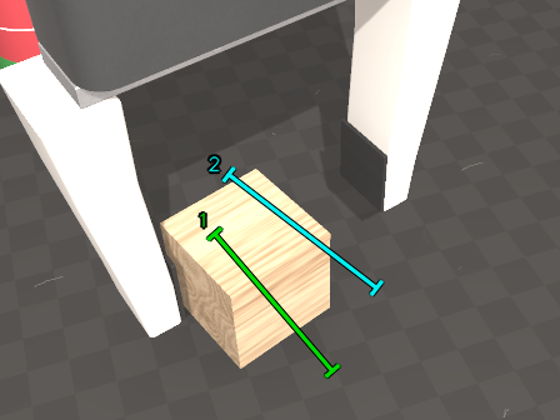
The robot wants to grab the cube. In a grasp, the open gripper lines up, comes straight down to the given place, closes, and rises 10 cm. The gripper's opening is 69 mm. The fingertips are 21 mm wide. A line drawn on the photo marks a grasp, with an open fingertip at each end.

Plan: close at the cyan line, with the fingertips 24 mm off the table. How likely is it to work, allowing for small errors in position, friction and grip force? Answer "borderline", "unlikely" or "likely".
likely
